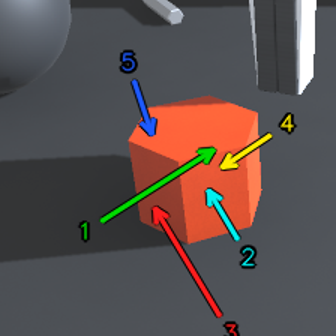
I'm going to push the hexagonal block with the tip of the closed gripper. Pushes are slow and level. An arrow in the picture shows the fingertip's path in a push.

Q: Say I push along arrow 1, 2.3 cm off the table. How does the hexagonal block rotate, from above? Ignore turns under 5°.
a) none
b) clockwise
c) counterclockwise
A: c
